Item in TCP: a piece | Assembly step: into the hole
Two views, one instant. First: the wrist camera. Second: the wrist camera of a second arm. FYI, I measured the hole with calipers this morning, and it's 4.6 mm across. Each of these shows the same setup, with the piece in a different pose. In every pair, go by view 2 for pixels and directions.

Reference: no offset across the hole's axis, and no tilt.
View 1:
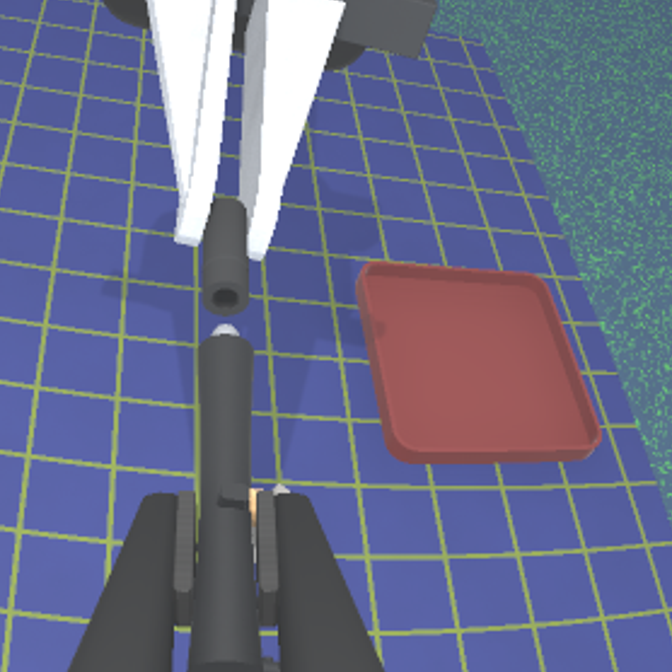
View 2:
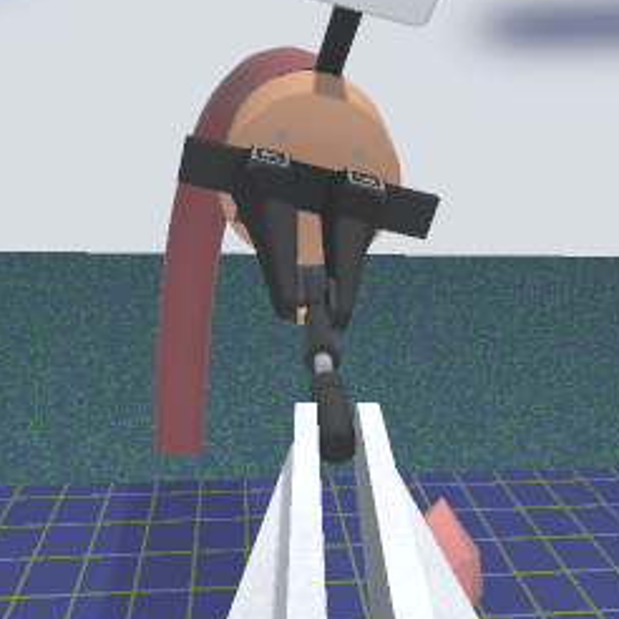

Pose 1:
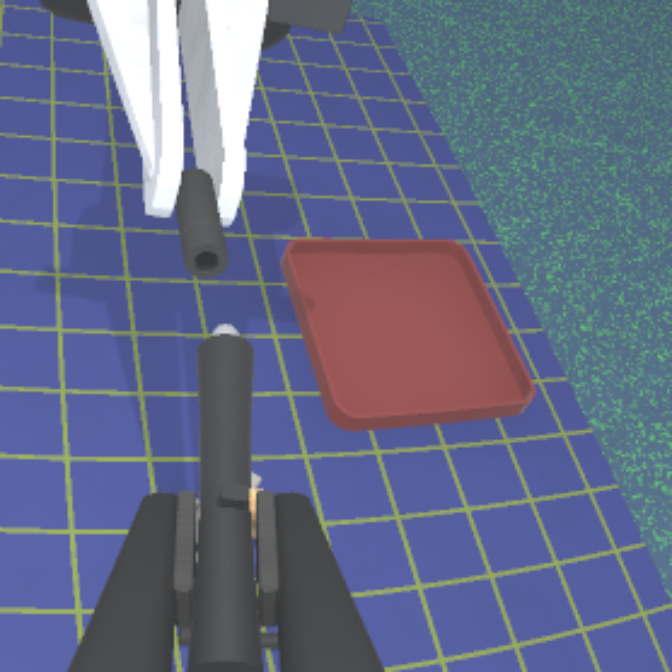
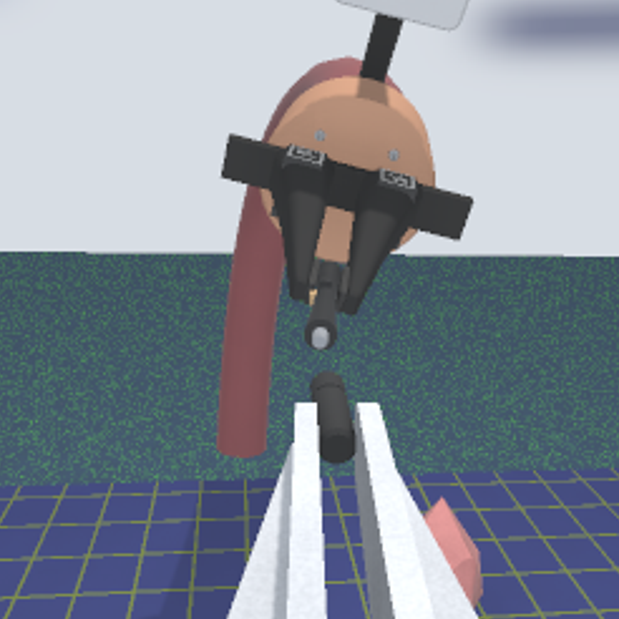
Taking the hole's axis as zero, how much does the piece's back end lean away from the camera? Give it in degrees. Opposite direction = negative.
3
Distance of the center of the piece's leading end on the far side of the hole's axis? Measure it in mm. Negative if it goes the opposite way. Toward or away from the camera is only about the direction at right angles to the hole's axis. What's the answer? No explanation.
-1.9
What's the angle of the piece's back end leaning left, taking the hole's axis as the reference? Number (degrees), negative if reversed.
-7
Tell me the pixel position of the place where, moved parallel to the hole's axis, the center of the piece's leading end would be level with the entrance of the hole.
[325, 379]
